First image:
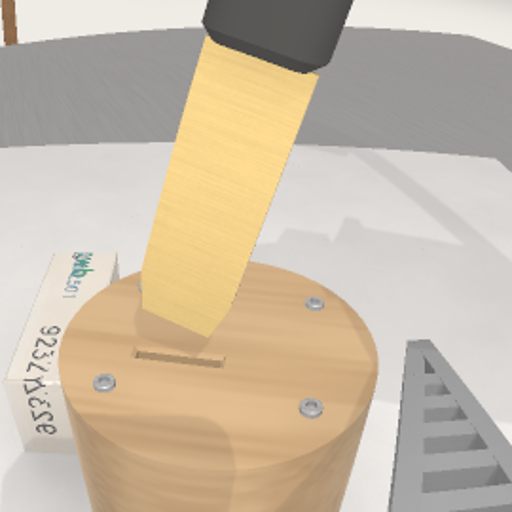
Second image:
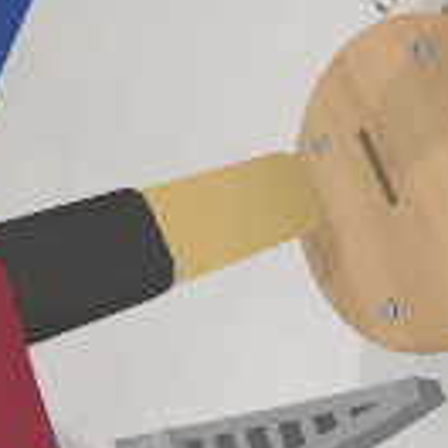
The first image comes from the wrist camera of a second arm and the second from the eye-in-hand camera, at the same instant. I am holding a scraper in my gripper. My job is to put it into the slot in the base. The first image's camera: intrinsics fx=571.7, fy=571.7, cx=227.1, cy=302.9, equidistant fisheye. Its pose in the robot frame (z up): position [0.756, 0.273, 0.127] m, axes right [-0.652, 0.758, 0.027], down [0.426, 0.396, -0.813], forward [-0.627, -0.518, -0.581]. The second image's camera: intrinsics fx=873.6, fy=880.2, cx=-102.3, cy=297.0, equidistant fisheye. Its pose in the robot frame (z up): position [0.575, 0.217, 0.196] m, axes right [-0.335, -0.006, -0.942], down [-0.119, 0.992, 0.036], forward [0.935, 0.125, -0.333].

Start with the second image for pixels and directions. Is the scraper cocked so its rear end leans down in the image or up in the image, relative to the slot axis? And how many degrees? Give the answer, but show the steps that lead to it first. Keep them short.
Leading end at (314, 185)
50 mm back along its center line: (143, 242)
If it were straight, that would be at (111, 175)
The difference has a component of 63.4 px down in the image
At about 6.07 px/mm, that's 63.4 / 6.07 = 10.4 mm
Its rear end leans asin(10.4 / 50) = 12° that way, so its leading end points up in the image
Answer: 12° down
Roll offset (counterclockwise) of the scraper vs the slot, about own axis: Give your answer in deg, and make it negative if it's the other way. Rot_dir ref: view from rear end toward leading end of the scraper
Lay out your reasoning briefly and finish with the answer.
Across its leading end, its midline runs from (300, 155) to (327, 215)
Matched to the slot, that would run from (297, 157) to (331, 212)
So it's rolled about 9° clockwise
Answer: -9
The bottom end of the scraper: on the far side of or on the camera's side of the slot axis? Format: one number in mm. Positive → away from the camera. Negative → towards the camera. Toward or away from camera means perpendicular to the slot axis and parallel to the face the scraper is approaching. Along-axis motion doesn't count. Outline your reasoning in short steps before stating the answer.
The second image: leading end at (314, 185), slot at (374, 166)
The first image: leading end at (175, 321), slot at (177, 356)
Let g be the gap along the axis, d the offset away from the second image's camera, and s the offset downward in the second image
s ≈ 4.8 mm
In the second image it looks 12.3 mm out along the axis: 0.63 g + 0.77 d - 0.02 s = 12.3
In the first image it looks 6.2 mm out along the axis: 0.76 g - 0.44 d - 0.49 s = 6.2
Solving: g = 14.0 mm, d = 4.7 mm
Answer: 4.7
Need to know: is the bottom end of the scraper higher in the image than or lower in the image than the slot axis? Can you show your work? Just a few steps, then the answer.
Leading end at (314, 185), slot at (374, 166)
Gap along the axis ≈ 13.9 mm
Pushed straight in, it lands at (357, 187)
Its miss has a component of 23.2 px down in the image
Scale that way ≈ 4.84 px/mm
Offset = 23.2 / 4.84 = 4.8 mm
Answer: lower
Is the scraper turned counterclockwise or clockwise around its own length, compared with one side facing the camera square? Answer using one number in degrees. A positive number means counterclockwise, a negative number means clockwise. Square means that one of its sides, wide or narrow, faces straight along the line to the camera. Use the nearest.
9
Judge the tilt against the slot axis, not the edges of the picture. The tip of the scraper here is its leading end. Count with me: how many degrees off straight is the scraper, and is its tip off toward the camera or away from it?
9 degrees, away from the camera.
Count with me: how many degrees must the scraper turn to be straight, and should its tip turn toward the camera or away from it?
9 degrees, toward the camera.
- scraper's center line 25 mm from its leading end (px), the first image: (213, 202)
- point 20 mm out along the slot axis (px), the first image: (175, 273)
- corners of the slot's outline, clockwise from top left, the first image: (137, 347), (221, 357), (219, 365), (134, 355)
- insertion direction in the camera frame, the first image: [-0.03, 0.81, 0.58]
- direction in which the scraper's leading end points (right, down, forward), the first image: [-0.29, 0.76, 0.58]
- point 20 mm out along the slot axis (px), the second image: (311, 160)
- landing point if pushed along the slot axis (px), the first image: (177, 378)
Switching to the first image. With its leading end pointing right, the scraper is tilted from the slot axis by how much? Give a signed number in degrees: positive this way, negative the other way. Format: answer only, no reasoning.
-15
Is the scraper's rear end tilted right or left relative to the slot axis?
right
